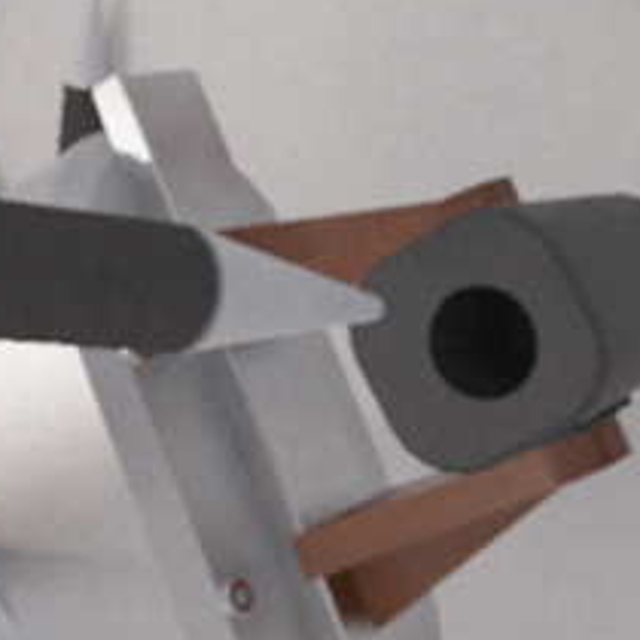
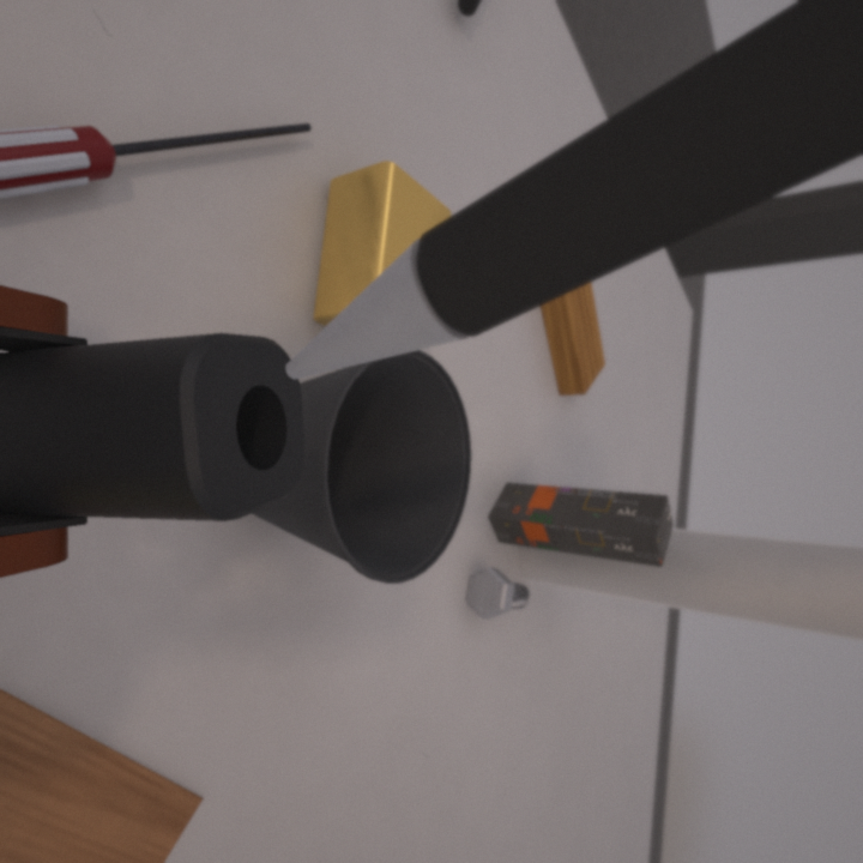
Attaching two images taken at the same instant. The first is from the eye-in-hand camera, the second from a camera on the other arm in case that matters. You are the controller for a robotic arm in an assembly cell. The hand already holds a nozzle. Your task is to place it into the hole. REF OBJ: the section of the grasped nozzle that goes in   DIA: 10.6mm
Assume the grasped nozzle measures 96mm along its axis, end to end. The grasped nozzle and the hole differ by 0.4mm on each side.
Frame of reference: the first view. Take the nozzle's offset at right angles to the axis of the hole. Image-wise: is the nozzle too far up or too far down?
Too far up
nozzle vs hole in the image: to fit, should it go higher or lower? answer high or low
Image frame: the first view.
low
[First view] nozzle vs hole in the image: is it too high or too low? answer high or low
high
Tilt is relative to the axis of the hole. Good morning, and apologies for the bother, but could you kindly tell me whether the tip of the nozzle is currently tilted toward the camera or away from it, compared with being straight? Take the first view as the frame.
Toward
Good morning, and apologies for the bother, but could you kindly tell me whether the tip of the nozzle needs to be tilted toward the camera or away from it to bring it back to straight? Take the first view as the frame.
Away
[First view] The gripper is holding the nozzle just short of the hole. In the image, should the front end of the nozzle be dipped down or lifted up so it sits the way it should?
up
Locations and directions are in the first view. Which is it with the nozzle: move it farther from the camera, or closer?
Move it closer to the camera, 6.2 mm.
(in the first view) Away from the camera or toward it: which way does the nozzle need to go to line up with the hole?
toward
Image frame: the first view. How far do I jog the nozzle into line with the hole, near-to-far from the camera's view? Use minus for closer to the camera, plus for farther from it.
-6.2 mm
